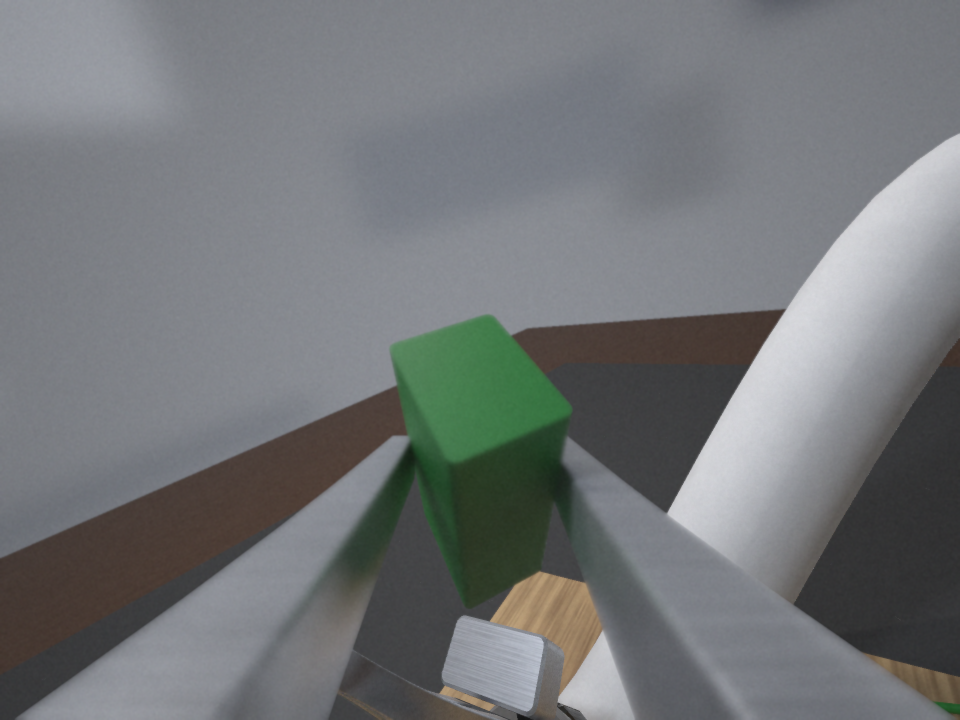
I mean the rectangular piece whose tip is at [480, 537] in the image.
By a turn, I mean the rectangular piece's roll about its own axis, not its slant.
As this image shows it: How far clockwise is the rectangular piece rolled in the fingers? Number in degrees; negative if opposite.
-25.9
